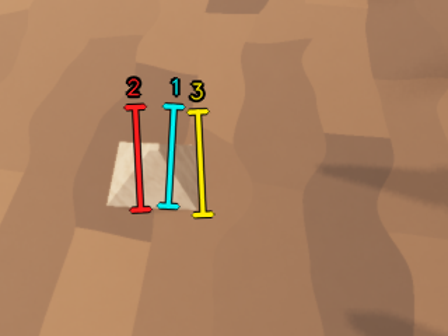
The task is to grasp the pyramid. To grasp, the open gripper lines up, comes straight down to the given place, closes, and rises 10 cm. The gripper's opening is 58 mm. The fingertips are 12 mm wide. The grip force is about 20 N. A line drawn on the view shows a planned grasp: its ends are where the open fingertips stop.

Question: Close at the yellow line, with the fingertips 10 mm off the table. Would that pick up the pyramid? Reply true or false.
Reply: false
